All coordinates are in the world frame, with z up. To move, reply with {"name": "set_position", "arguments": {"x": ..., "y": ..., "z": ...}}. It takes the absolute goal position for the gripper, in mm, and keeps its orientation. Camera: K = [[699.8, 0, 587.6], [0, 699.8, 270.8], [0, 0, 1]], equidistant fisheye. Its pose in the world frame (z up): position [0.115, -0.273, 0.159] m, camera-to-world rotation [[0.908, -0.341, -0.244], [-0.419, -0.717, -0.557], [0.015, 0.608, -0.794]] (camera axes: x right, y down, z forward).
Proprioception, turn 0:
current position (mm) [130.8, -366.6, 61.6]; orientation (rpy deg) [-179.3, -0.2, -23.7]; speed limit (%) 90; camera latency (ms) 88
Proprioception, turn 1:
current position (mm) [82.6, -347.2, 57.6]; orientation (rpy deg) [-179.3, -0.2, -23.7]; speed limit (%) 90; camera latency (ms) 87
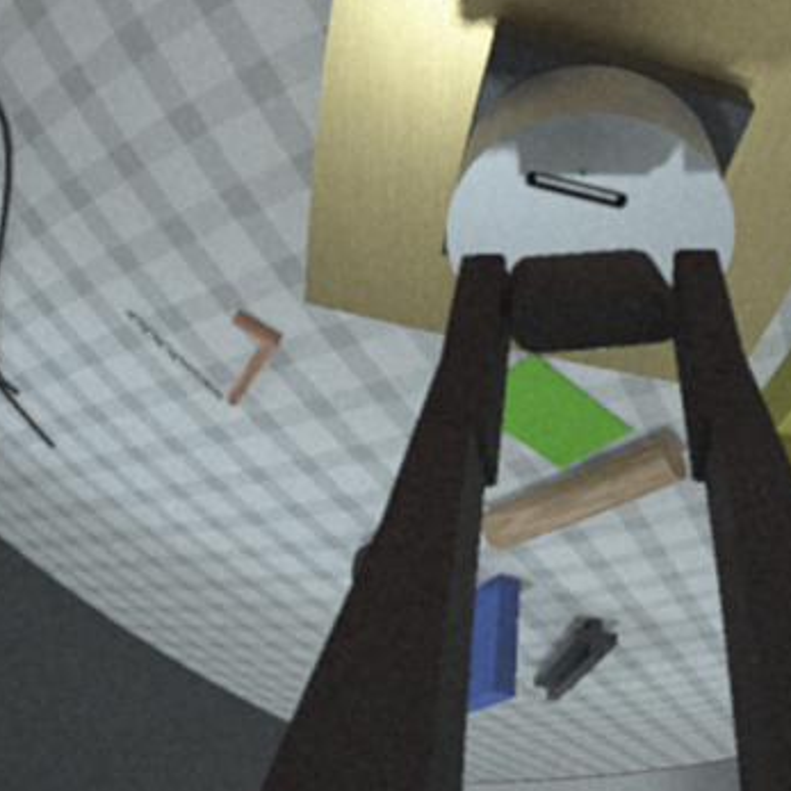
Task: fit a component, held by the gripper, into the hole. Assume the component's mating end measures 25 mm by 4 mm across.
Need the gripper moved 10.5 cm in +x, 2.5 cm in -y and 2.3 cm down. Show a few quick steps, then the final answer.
Now at [82.6, -347.2, 57.6]
Move by [105.0, -25.0, -23.0]
x: 82.6 + 105.0 = 187.6
y: -347.2 - 25.0 = -372.2
z: 57.6 - 23.0 = 34.6
Answer: {"name": "set_position", "arguments": {"x": 187.6, "y": -372.2, "z": 34.6}}
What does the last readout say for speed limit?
90%
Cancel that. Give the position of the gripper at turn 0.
[130.8, -366.6, 61.6]
